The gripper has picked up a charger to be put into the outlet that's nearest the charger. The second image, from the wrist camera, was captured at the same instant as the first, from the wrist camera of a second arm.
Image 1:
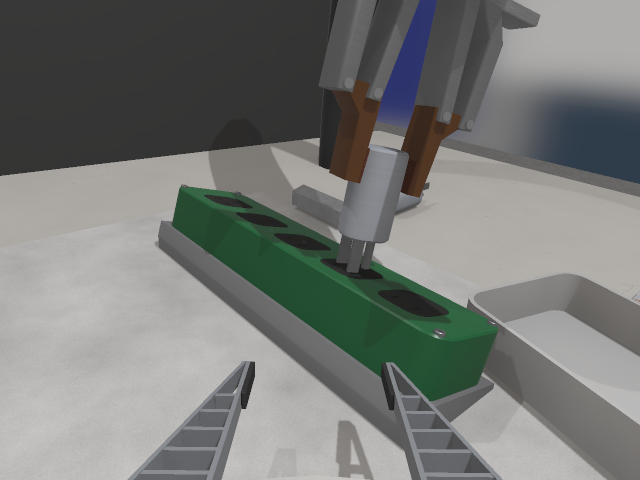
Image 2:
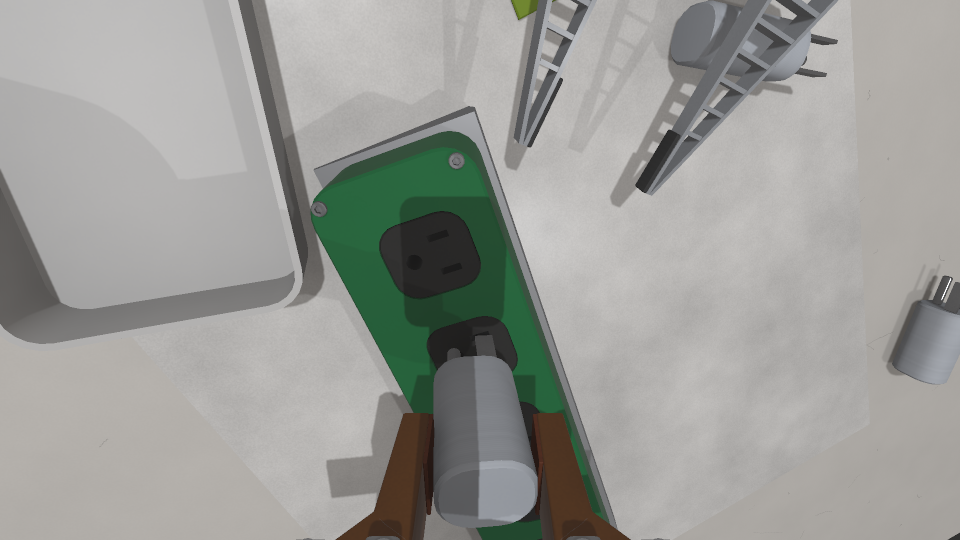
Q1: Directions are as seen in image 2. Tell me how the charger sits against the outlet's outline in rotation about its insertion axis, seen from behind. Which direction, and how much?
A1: Clockwise, 19.3 degrees
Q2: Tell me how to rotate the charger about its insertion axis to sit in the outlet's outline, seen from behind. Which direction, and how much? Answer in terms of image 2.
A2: Counterclockwise, 19.3 degrees
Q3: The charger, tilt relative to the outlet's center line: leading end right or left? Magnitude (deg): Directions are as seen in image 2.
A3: left, 5.3°
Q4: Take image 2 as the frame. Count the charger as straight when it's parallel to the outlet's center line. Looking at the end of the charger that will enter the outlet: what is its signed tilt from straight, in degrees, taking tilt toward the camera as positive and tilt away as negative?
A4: -1.9°
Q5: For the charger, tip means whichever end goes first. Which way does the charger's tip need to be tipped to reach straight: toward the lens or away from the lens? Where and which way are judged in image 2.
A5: Toward the lens, by 1.9°.
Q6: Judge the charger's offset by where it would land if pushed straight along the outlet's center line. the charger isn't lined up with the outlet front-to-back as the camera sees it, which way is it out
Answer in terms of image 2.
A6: forward, toward the camera
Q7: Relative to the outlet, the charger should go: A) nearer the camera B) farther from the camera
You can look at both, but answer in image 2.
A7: B
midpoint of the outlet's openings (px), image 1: [351, 268]
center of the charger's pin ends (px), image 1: [355, 267]
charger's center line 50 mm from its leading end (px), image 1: [376, 175]
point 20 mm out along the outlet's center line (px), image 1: [362, 233]
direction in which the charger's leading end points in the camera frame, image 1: [-0.19, 0.94, 0.28]
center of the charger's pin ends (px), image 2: [469, 351]
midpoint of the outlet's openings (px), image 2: [472, 353]
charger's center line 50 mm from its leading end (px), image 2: [482, 455]
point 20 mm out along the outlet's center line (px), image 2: [471, 388]
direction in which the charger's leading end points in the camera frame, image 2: [-0.09, -0.41, 0.91]
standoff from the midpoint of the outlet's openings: 1.1 mm
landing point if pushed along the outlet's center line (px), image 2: [469, 350]
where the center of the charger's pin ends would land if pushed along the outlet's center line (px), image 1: [354, 269]
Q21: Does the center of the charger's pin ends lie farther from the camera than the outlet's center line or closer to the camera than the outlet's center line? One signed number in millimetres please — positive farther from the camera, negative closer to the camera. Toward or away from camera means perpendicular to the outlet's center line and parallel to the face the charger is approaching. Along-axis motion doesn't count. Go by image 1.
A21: -0.7
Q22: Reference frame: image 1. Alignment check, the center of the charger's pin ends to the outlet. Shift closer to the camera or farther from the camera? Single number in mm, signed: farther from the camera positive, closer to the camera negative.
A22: 0.7
